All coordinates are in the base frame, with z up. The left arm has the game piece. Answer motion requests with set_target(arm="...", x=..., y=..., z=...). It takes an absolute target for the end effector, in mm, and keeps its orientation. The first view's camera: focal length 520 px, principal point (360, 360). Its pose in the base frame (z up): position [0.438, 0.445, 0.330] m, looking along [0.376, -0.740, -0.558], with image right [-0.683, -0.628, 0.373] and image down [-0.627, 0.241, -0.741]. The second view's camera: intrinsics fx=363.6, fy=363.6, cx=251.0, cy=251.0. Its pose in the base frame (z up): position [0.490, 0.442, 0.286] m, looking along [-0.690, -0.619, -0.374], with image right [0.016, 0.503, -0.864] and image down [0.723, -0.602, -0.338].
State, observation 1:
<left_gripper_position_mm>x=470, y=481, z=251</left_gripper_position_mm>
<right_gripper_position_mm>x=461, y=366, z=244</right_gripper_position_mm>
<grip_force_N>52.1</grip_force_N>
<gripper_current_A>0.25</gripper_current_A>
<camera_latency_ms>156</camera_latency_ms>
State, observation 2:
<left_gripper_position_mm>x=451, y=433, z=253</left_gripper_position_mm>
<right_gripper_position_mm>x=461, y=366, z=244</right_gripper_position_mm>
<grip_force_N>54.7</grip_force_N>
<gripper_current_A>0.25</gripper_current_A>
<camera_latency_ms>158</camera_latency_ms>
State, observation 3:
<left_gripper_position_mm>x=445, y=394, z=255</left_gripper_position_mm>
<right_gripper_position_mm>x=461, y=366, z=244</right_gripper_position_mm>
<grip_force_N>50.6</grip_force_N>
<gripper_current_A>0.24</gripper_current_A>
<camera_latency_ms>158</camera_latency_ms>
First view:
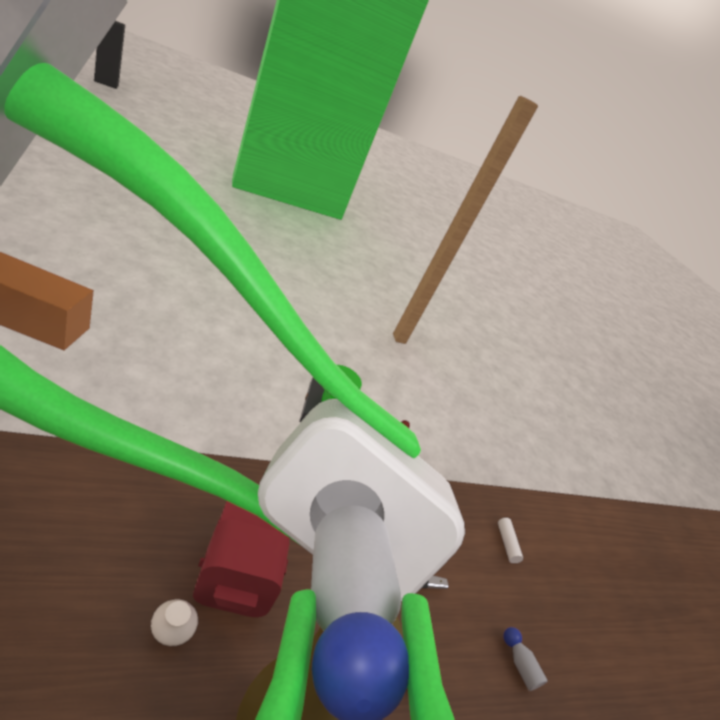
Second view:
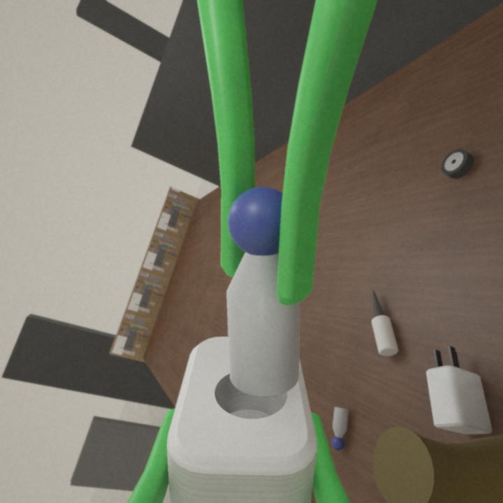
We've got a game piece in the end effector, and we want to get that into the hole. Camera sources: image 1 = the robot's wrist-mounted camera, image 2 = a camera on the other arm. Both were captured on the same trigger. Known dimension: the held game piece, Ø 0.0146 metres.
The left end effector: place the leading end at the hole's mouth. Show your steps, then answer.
Now at x=445, y=394, z=255
Move by x=4, y=-1, z=3
x: 445 + 4 = 449
y: 394 - 1 = 393
z: 255 + 3 = 258
Final answer: set_target(arm="left", x=449, y=393, z=258)
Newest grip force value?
50.6 N
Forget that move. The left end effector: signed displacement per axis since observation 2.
x=-6, y=-39, z=2
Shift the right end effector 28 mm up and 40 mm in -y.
set_target(arm="right", x=461, y=326, z=272)
